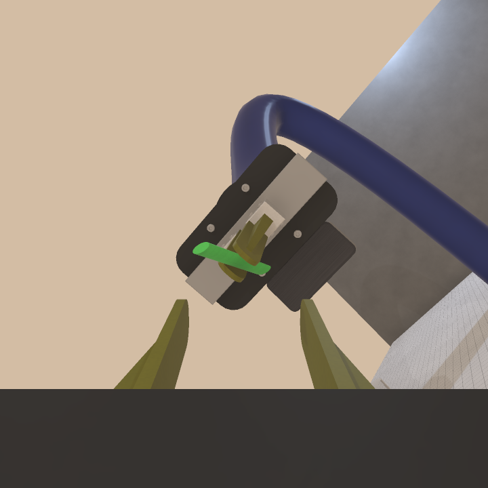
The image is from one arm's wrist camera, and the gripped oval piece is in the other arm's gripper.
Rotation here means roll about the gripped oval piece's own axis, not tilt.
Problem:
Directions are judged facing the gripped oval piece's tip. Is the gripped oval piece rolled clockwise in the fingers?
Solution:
yes
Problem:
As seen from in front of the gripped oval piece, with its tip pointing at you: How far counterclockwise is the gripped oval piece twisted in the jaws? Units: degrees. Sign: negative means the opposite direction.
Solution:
-23
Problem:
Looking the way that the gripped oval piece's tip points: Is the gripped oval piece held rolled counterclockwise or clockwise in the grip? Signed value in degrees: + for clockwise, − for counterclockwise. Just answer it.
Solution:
-23
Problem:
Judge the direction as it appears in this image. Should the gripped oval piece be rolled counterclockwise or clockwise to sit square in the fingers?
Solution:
counterclockwise
